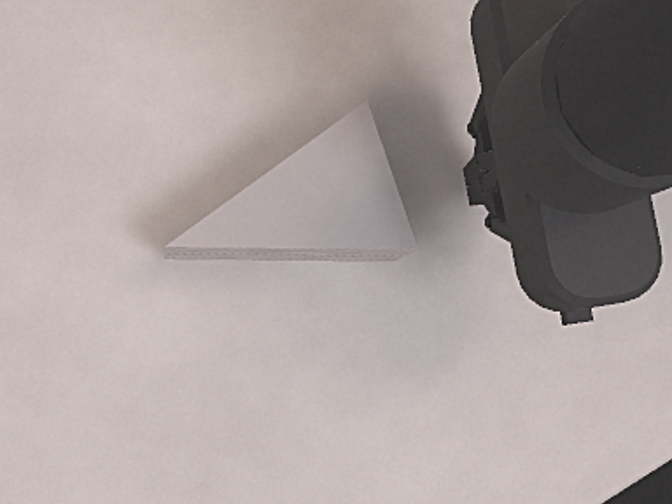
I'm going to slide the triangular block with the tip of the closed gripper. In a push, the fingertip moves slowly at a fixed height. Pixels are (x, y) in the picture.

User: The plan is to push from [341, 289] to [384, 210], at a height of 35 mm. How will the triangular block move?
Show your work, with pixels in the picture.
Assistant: In the picture, it goes mostly up.
The center of mass is at [309, 207]. Projected to the push's height, it's at [314, 201].
The push's line passes right of the center of mass.
Pushing up, right of the center of mass, turns it counterclockwise.
Answer: It slides, and turns counterclockwise by about 30° (seen from above).
